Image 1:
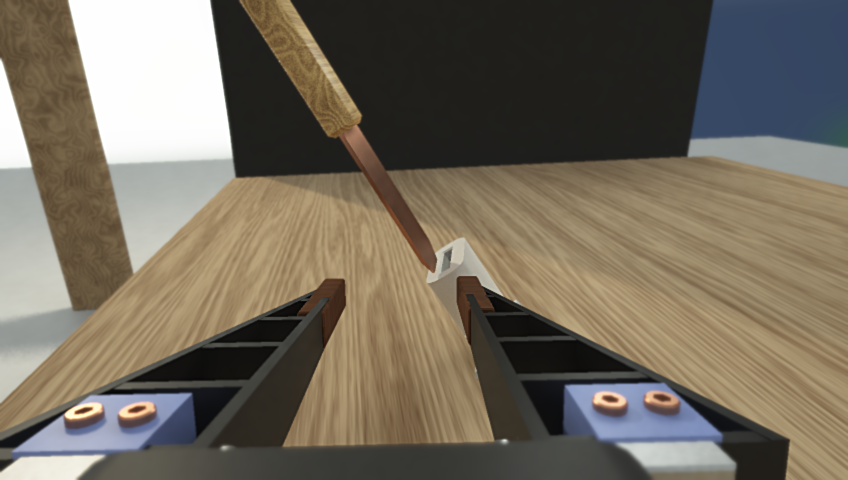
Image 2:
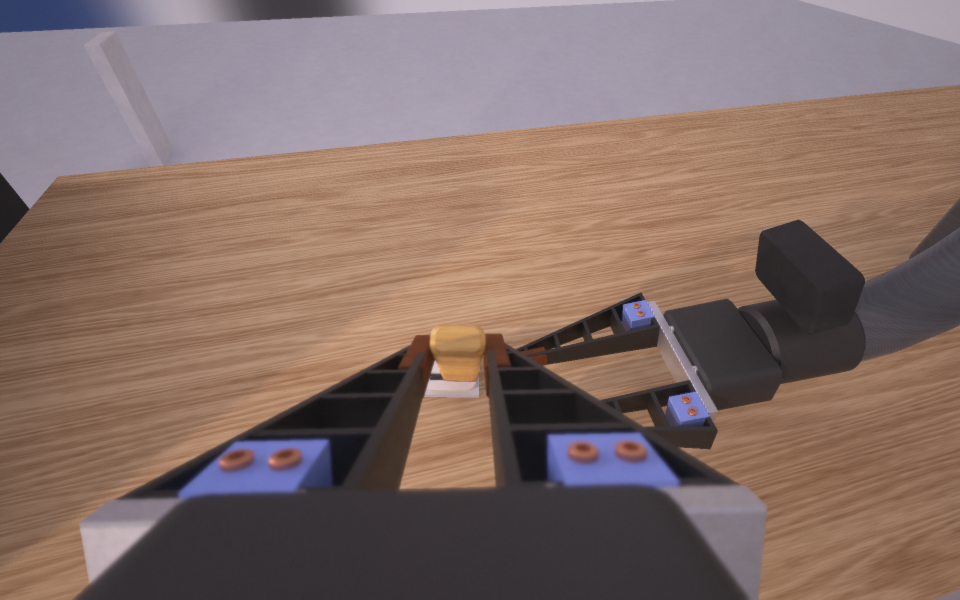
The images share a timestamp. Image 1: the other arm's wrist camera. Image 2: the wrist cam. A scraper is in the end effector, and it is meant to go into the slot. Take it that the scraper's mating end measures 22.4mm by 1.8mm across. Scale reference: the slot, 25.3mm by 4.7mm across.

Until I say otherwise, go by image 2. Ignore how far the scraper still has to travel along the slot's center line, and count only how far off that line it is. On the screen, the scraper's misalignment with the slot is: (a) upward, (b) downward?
(b) downward

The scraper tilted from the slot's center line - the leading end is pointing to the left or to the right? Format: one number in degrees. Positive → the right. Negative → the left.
-2

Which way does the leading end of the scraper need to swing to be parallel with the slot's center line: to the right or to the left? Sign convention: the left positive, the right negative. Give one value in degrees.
-2

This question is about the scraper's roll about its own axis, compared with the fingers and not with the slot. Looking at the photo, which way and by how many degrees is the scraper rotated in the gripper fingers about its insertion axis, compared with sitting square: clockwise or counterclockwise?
clockwise, 3°

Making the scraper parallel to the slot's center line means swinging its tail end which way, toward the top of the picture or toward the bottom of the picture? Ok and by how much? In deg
Down, 3 deg
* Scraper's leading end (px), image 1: [435, 266]
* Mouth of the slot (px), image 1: [445, 259]
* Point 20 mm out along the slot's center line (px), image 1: [420, 223]
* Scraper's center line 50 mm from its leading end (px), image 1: [371, 167]
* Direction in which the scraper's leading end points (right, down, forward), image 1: [0.52, 0.81, 0.27]
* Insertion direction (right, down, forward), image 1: [0.55, 0.80, 0.22]
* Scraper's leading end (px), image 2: [460, 381]
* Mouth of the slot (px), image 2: [448, 376]
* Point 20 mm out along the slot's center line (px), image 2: [446, 375]
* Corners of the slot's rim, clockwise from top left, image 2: [430, 373], [466, 373], [465, 380], [430, 379]
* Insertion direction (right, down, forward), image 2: [0.00, 0.23, 0.97]
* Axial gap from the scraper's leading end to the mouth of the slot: 2.5 mm
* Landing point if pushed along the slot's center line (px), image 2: [460, 381]
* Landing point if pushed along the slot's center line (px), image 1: [438, 270]
